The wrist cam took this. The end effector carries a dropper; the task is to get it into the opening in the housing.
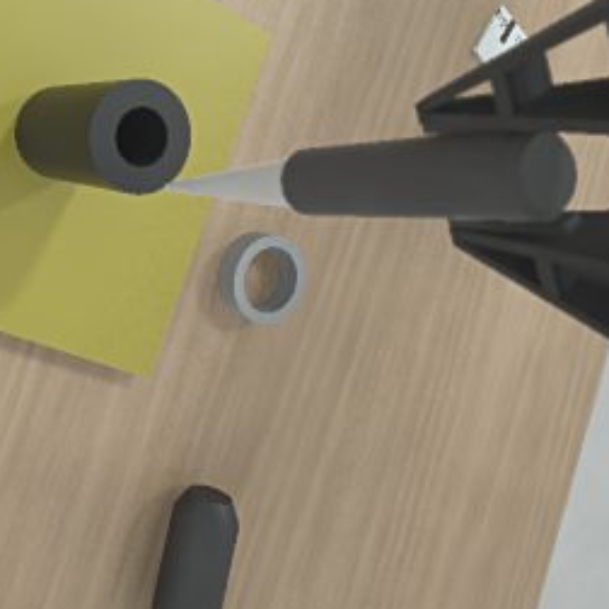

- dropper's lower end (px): (168, 187)
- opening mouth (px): (142, 137)
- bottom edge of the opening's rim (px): (138, 167)
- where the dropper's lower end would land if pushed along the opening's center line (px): (155, 185)
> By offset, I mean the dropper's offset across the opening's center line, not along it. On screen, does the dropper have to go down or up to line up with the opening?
Up
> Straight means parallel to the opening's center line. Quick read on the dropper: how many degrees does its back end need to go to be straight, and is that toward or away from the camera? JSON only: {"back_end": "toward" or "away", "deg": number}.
{"back_end": "away", "deg": 3.4}
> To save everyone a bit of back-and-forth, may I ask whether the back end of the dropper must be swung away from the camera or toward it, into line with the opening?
Away
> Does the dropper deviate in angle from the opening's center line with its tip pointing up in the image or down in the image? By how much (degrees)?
down, 6.1°
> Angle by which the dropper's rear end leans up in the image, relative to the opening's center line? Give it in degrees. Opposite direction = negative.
6.1
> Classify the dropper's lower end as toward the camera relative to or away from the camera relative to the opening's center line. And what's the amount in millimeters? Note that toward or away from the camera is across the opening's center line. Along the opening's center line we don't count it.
away, 5 mm
